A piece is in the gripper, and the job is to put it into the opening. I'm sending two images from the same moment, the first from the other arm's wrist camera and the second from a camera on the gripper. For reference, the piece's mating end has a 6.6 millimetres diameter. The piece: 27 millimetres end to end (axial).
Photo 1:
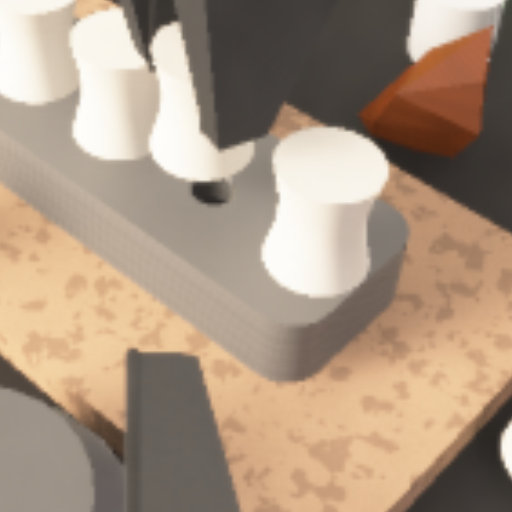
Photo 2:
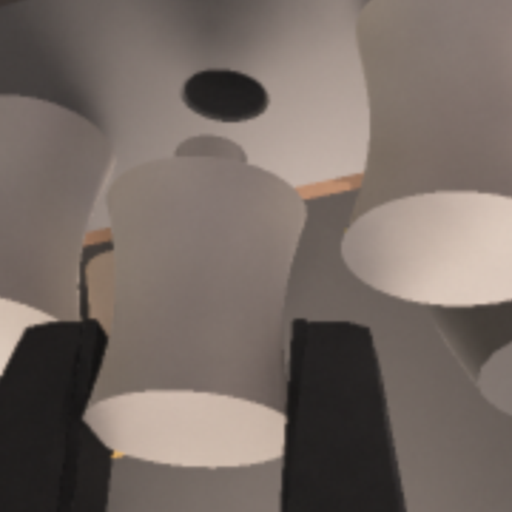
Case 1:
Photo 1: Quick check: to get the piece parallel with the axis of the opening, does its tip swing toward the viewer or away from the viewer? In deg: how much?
toward, 2°

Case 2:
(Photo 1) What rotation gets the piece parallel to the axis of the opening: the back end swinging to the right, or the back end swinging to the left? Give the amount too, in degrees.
0°

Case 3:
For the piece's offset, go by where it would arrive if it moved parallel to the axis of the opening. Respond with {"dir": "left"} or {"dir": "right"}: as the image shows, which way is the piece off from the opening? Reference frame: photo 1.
{"dir": "left"}

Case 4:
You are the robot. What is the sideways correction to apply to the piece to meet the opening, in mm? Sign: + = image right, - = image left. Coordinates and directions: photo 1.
+2.3 mm
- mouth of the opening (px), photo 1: (213, 188)
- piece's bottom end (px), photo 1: (200, 167)
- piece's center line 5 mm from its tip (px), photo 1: (202, 147)
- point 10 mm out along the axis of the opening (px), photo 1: (215, 146)
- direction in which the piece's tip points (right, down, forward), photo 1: [0.00, 0.72, 0.70]
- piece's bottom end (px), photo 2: (210, 154)
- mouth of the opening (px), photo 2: (224, 96)
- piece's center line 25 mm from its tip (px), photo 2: (192, 414)
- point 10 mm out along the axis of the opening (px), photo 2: (212, 189)
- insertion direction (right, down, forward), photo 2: [-0.01, -0.81, 0.58]
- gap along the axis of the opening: 4.9 mm
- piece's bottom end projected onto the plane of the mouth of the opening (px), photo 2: (216, 109)
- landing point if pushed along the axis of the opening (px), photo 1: (199, 188)
